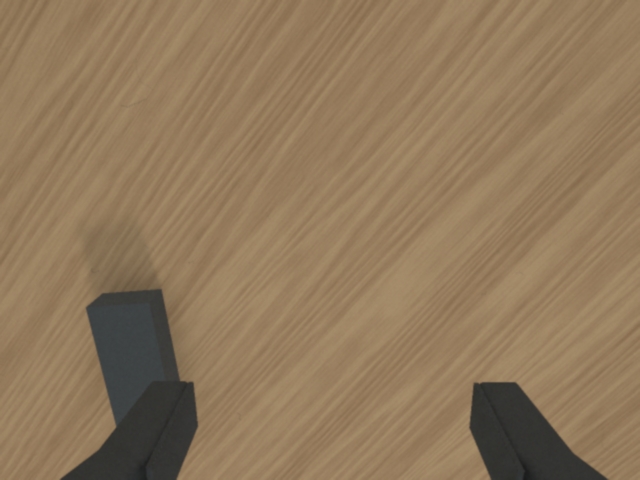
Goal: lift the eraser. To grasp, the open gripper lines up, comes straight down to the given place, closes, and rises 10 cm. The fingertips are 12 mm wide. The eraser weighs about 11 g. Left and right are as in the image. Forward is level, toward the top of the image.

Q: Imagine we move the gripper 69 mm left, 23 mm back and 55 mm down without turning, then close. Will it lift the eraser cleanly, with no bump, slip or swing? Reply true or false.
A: true
